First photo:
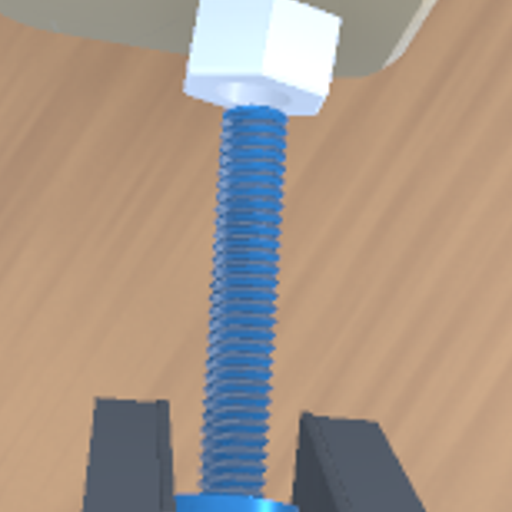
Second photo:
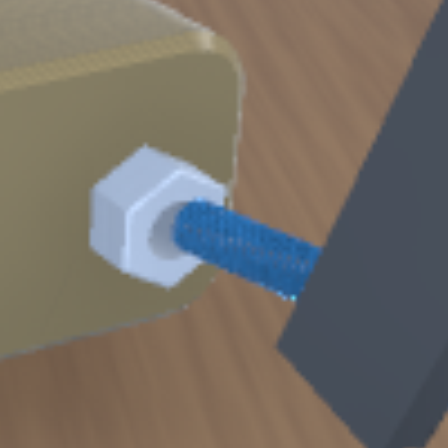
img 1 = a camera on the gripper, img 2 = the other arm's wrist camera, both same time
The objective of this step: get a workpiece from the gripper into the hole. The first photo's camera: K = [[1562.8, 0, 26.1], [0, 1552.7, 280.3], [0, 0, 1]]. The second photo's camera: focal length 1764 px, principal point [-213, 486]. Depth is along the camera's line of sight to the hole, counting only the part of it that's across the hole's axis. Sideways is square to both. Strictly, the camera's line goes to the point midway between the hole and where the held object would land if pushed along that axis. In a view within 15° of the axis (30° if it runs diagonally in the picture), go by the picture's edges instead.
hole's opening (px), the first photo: [253, 95]
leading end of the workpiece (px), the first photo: [255, 115]
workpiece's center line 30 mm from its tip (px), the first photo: [233, 450]
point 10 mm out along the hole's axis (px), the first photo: [233, 202]
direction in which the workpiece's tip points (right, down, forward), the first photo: [0.09, -0.97, 0.23]
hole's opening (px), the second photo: [176, 231]
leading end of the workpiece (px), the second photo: [192, 224]
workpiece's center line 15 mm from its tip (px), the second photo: [290, 267]
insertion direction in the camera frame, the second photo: [-0.39, -0.50, 0.77]
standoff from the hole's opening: 2.2 mm
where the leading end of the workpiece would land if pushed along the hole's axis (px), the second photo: [180, 216]
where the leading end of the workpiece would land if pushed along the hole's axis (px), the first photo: [259, 91]
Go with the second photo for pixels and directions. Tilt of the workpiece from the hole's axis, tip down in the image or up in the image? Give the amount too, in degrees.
down, 7°
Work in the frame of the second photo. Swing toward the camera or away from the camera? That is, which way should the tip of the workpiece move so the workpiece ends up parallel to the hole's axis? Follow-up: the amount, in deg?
away, 1°
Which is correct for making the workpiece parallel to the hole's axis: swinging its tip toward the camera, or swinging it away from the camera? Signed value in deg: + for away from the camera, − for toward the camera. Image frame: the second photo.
1
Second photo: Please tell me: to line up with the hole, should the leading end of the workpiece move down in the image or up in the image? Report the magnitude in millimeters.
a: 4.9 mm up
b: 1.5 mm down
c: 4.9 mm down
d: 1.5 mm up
b
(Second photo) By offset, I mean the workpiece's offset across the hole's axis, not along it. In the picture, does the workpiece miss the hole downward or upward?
It misses upward in the picture.
